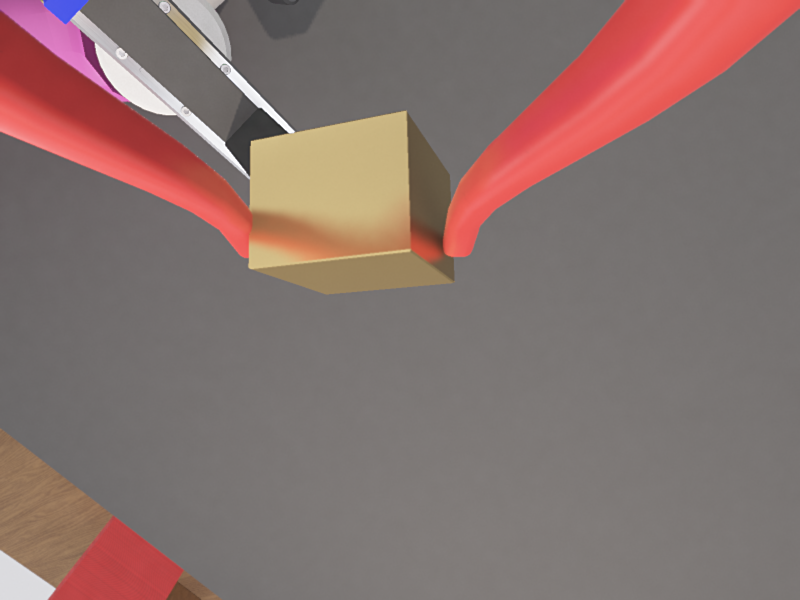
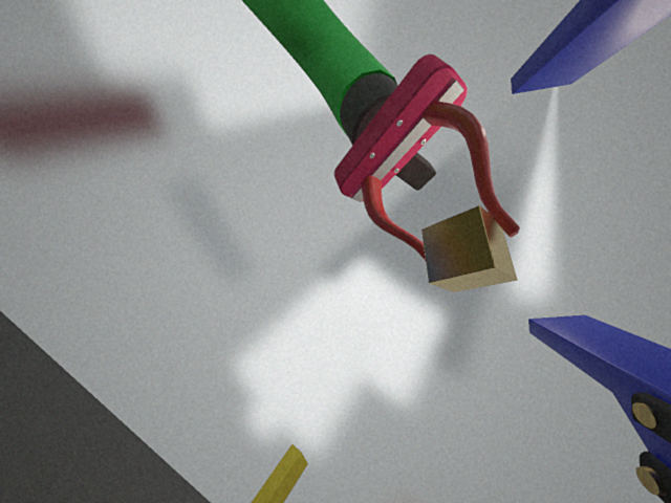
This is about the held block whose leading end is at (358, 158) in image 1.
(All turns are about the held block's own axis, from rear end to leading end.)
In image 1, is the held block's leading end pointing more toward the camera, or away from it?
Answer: Away

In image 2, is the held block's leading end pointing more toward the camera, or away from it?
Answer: Toward

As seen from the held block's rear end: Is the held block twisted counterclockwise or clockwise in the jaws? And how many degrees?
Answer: Counterclockwise, 18°
